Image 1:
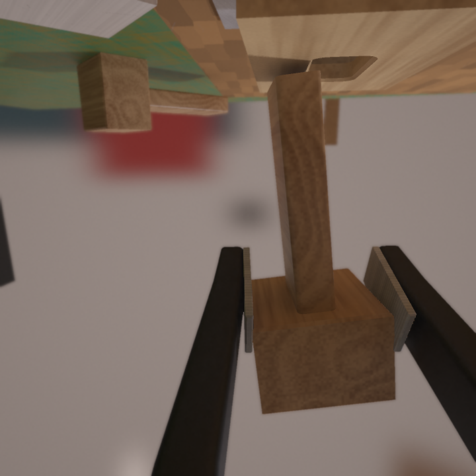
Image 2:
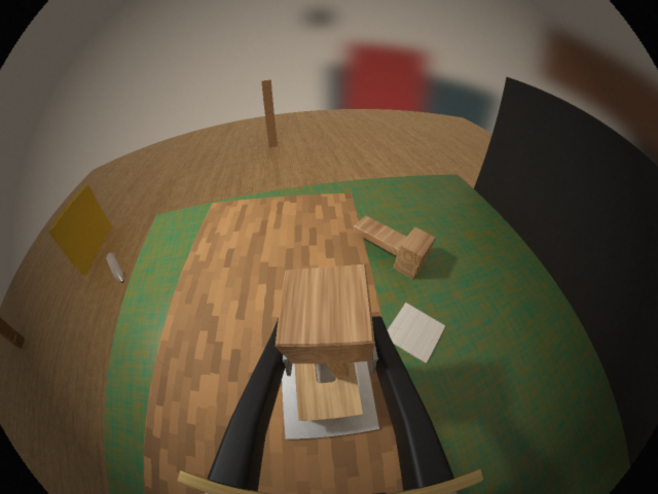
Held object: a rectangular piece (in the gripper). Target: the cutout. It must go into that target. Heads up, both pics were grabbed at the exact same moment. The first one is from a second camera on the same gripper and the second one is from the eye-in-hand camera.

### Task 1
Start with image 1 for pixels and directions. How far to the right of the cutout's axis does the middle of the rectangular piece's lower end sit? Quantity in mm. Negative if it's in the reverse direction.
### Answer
-13.6
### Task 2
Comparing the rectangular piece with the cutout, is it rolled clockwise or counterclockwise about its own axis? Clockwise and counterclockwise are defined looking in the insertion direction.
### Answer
clockwise
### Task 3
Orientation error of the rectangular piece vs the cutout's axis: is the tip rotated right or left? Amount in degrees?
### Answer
left, 7 deg
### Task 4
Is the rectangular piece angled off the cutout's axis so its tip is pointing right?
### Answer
no
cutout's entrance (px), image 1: [335, 71]
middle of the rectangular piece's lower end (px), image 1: [290, 83]
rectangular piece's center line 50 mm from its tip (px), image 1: [303, 235]
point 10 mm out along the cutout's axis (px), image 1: [333, 105]
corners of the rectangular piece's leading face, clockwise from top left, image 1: [275, 75], [321, 69], [301, 88], [266, 93]
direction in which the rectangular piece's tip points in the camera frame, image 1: [-0.13, -0.96, -0.24]
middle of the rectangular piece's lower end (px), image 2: [340, 360]
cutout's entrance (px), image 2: [325, 363]
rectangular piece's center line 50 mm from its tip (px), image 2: [335, 341]
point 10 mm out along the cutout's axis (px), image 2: [324, 360]
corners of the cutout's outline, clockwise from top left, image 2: [314, 346], [331, 344], [336, 381], [317, 383]
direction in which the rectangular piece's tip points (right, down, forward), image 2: [0.12, 0.68, 0.72]
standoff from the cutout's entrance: 3.0 mm
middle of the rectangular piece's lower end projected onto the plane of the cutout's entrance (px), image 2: [340, 361]
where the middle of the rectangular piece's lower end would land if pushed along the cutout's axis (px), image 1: [290, 72]
